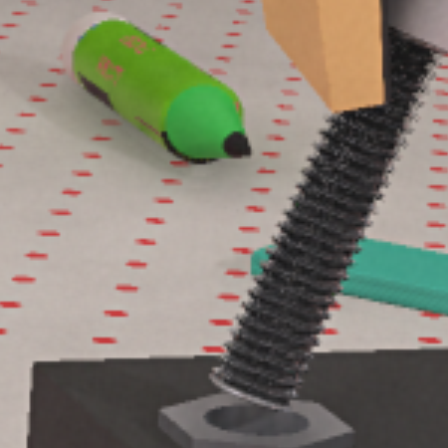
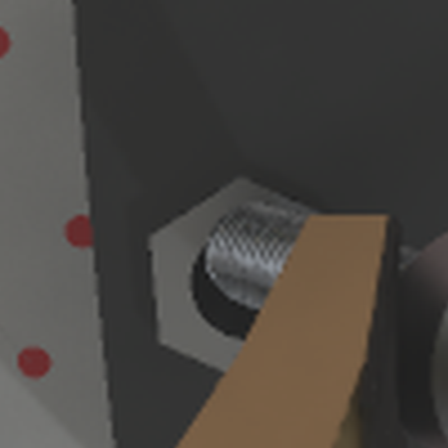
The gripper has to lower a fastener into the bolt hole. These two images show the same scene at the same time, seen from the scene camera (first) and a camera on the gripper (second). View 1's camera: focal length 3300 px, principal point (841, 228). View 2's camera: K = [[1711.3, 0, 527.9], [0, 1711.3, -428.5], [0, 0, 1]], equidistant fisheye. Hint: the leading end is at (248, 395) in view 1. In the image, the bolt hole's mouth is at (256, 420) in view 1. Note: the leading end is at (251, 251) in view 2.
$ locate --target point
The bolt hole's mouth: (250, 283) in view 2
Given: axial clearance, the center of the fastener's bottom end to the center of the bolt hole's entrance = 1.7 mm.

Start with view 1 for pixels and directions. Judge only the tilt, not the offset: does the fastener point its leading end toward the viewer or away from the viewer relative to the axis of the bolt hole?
Toward
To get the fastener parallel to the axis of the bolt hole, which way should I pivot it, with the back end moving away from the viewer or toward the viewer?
Toward
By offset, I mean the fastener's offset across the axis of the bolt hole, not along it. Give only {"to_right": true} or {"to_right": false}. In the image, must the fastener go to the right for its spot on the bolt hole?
{"to_right": true}
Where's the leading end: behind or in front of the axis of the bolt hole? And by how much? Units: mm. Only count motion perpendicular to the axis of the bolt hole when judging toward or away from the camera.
3.3 mm behind
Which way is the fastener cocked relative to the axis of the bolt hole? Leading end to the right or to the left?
Left
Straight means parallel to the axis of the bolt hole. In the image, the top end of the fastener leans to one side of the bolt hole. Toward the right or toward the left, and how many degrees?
Toward the right, 19°
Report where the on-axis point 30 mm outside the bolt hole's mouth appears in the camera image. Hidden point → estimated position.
(279, 151)
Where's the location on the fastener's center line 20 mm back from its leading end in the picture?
(322, 229)
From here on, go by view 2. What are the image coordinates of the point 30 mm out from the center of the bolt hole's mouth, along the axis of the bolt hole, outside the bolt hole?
(274, 360)
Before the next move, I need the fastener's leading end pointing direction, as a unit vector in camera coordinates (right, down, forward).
[-0.54, 0.19, 0.82]
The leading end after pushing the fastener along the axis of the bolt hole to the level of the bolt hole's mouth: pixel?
(250, 248)
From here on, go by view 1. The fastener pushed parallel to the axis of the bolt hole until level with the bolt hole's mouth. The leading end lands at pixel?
(247, 410)
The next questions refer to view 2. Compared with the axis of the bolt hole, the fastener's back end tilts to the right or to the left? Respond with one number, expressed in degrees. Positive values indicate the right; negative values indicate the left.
+20
